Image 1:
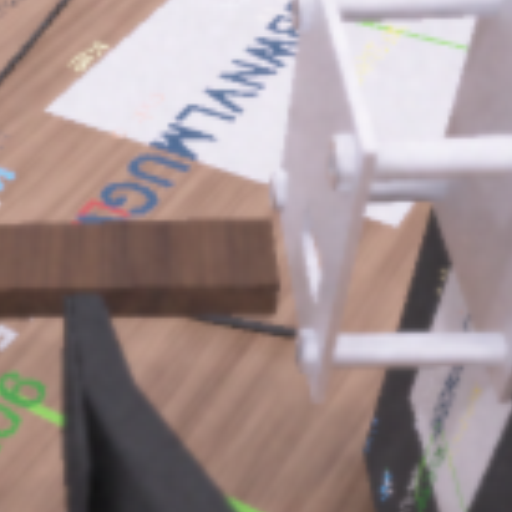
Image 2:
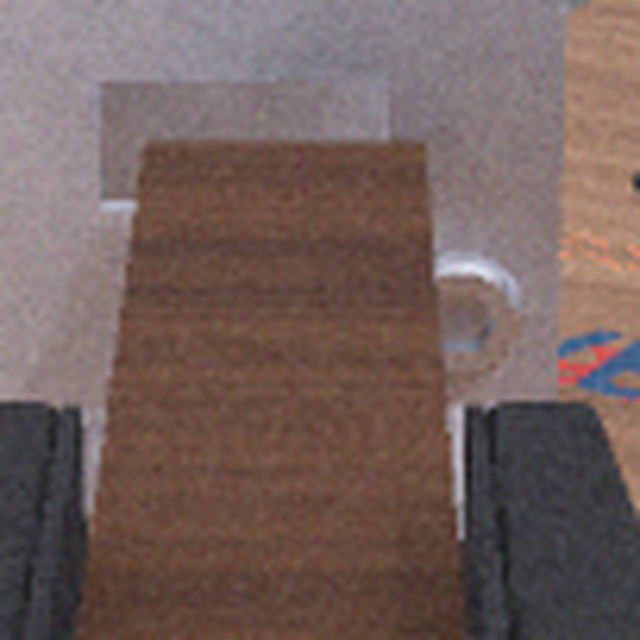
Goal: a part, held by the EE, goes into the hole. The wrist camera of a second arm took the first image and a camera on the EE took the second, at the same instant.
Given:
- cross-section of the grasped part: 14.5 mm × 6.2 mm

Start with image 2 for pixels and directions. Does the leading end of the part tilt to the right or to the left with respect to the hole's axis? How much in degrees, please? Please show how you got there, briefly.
Leading end at (284, 197)
50 mm back along its center line: (274, 618)
If it were straight, that would be at (289, 613)
The difference has a component of 14.6 px to the left
At about 25.33 px/mm, that's 14.6 / 25.33 = 0.6 mm
Its rear end leans asin(0.6 / 50) = 1° that way, so its leading end points to the right
Final answer: Right, 1°

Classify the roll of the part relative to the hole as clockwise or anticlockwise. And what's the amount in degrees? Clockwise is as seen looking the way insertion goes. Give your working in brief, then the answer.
Across its leading end, its midline runs from (145, 197) to (423, 197)
Matched to the hole, that would run from (145, 198) to (423, 196)
So it's rolled about 1° clockwise
Final answer: Clockwise, 1°

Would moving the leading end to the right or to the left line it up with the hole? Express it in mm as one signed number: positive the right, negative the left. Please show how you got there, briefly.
Leading end at (284, 197), hole at (244, 144)
Gap along the axis ≈ 5.5 mm
Pushed straight in, it lands at (284, 164)
Its miss has a component of 40.1 px to the right
Scale that way ≈ 18.69 px/mm
Offset = 40.1 / 18.69 = 2.1 mm
Final answer: -2.1

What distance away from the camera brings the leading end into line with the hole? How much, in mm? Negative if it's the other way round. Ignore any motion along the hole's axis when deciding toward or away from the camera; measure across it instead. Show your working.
Image 2: leading end at (284, 197), hole at (244, 144)
Image 1: leading end at (273, 265), hole at (310, 249)
Let g be the gap along the axis, d the offset away from image 2's camera, and s the offset to the right in image 2
s ≈ 2.1 mm
In image 2 it looks 2.7 mm out along the axis: 0.31 g + 0.95 d - 0.02 s = 2.7
In image 1 it looks 5.2 mm out along the axis: 0.98 g + 0.12 d - 0.13 s = 5.2
Solving: g = 5.4 mm, d = 1.1 mm
Final answer: -1.1
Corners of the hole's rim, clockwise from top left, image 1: (307, 197), (321, 267), (314, 303), (301, 234)
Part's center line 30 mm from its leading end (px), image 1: (70, 269)
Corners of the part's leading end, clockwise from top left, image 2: (143, 140), (424, 140), (423, 253), (146, 254)
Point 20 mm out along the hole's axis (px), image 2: (241, 275)
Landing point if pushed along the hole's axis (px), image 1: (311, 265)

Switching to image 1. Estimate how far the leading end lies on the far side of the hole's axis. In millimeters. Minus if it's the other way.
-0.9
